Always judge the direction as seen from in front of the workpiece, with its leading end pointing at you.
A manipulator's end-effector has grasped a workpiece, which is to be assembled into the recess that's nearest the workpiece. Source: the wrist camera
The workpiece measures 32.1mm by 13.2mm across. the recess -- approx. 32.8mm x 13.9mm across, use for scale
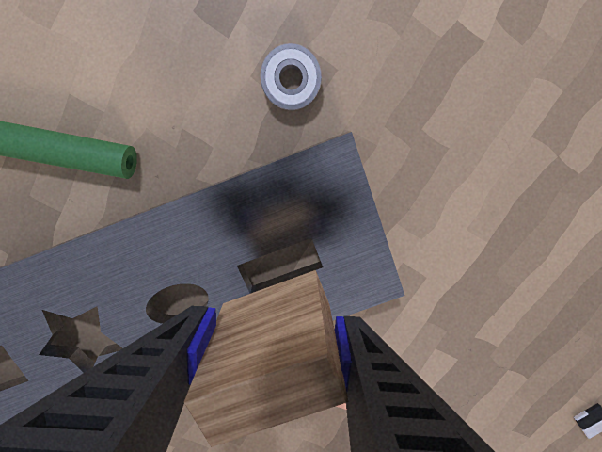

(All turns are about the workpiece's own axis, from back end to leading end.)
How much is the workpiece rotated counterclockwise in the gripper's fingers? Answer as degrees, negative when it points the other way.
-25
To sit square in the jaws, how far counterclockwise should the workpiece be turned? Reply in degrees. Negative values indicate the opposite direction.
25
